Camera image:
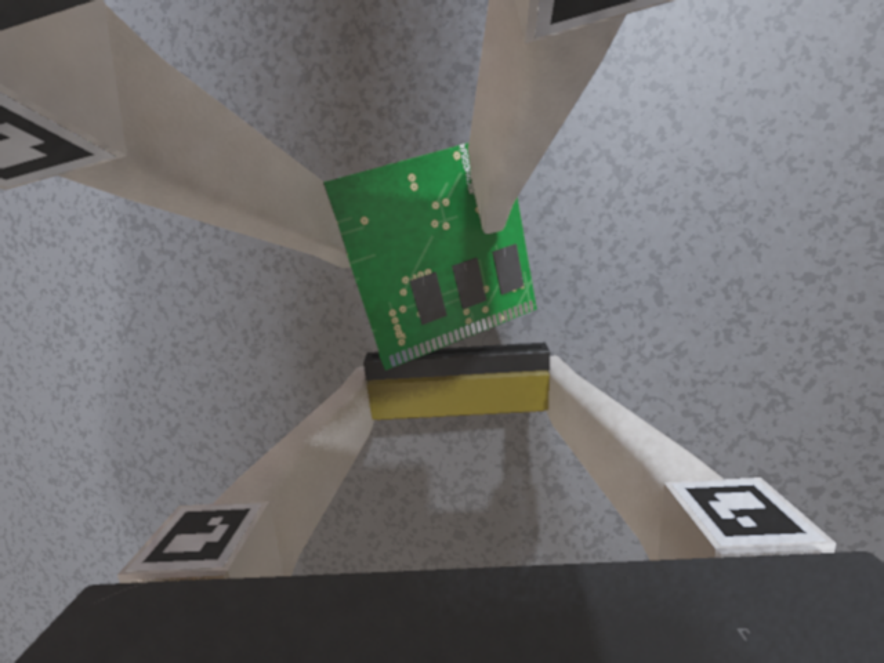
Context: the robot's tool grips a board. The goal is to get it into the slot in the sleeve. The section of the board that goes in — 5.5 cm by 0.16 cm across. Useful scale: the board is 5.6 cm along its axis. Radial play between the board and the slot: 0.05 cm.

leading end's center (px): (464, 337)
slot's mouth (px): (455, 351)
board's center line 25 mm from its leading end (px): (446, 264)
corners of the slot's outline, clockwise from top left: (372, 354), (540, 344), (541, 348), (371, 358)
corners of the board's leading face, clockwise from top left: (386, 367), (532, 309), (535, 310), (388, 369)
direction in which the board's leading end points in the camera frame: [0.24, 0.89, 0.38]
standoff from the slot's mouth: 5.2 mm
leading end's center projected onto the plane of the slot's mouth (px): (465, 352)
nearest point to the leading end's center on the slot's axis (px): (455, 337)

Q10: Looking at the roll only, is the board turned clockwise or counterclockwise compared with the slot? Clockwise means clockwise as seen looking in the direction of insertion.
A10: counterclockwise

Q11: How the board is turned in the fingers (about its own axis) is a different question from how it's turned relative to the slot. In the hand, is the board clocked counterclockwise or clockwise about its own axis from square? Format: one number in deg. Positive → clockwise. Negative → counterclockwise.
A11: -23

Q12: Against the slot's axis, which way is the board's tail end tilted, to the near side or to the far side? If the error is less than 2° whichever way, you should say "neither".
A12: neither

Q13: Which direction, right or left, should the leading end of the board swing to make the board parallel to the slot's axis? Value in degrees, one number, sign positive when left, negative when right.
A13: 10

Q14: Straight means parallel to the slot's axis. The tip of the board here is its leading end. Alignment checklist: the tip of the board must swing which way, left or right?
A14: left
